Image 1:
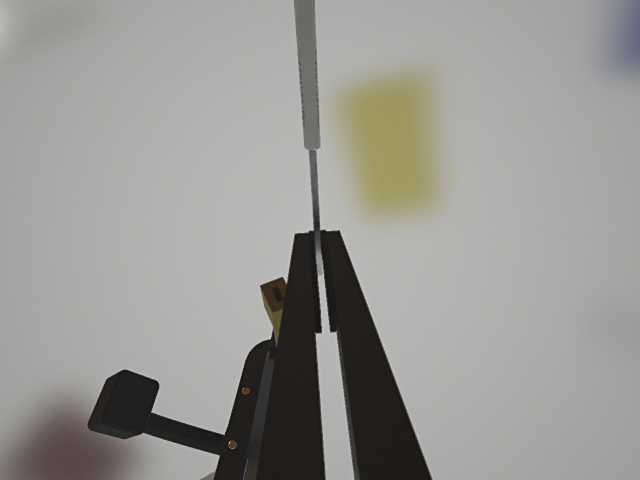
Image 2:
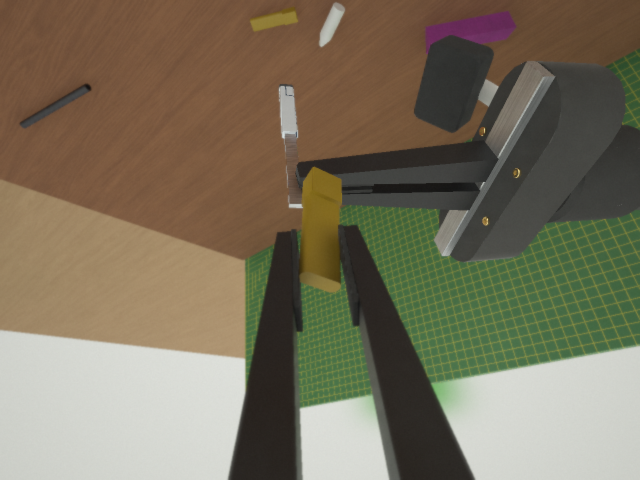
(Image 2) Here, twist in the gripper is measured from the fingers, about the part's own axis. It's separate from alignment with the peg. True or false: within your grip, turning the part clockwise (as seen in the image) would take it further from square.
True
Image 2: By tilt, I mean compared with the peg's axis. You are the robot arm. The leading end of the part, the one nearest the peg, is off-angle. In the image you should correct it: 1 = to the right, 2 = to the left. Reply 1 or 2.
2
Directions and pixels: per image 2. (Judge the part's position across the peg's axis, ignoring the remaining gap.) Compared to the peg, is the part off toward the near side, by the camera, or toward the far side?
Toward the near side, 14.5 mm.
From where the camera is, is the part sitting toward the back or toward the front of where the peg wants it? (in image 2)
front
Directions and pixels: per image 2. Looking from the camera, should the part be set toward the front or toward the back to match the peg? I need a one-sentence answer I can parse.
It should be set toward the back.
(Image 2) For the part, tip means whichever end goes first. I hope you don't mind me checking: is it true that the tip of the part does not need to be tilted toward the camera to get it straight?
No
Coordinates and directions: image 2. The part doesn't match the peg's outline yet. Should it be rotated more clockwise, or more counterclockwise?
It should be rotated more counterclockwise.
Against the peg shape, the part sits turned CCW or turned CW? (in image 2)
CW
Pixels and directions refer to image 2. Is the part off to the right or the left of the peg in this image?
The right
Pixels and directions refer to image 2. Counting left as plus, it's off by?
-12.9 mm
